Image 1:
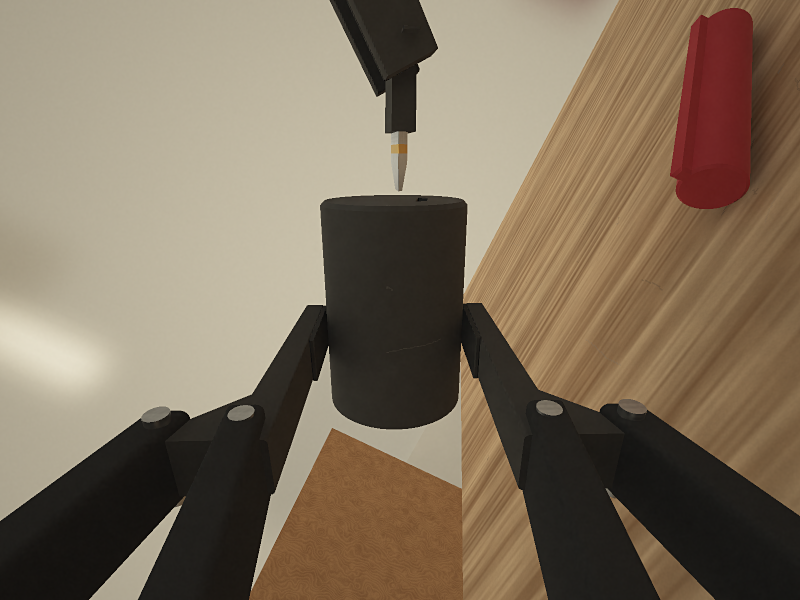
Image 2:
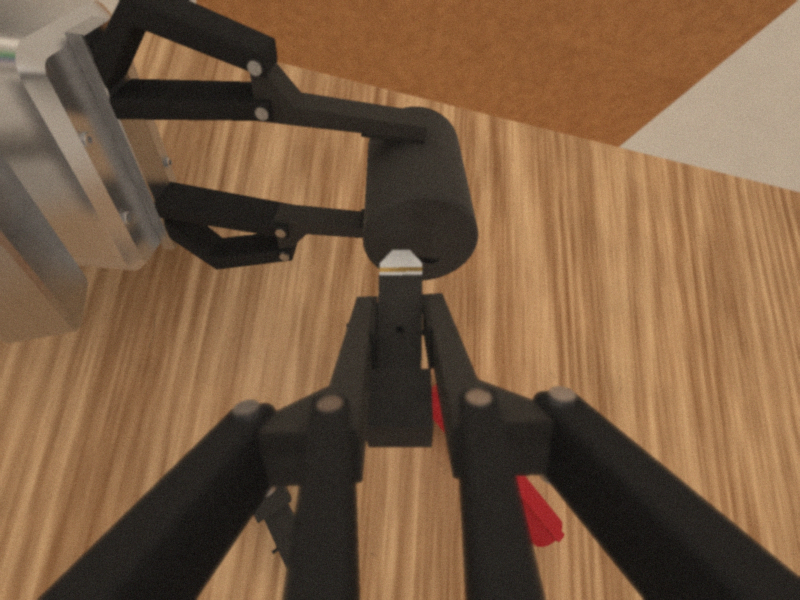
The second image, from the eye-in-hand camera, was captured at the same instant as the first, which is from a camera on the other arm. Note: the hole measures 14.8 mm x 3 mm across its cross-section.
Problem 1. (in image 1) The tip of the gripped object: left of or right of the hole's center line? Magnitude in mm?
Left, 6.6 mm

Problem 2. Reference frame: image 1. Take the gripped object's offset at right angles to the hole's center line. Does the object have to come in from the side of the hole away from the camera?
No

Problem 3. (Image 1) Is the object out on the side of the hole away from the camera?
No

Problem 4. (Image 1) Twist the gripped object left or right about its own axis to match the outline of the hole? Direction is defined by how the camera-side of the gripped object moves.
Left

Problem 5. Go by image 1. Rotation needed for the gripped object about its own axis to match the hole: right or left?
Left

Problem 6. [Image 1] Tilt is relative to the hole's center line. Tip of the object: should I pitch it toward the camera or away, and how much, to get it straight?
Toward, 1.6°

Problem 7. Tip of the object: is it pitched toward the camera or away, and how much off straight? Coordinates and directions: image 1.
Away, 1.6°

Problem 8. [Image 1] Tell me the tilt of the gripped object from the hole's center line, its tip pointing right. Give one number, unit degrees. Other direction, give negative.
-0.9
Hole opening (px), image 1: (422, 199)
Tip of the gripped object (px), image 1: (398, 190)
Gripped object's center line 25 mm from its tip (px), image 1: (400, 87)
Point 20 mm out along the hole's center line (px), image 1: (423, 125)
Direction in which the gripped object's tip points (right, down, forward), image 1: [-0.01, 0.94, 0.34]
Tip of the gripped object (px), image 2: (401, 251)
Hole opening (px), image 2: (419, 260)
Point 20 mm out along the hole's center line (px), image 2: (422, 300)
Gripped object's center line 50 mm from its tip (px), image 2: (399, 373)
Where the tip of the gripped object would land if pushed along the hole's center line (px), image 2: (400, 245)
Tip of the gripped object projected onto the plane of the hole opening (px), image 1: (398, 201)

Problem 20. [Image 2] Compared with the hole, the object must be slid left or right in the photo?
Right

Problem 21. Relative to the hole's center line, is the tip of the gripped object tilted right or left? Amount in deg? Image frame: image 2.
Right, 1.8°
